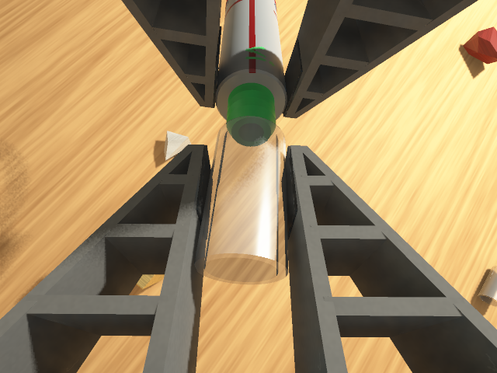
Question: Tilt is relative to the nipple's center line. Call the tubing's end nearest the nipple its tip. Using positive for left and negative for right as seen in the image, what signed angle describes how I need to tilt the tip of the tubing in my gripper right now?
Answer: 3°
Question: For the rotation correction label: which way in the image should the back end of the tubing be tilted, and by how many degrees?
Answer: Right, 3°
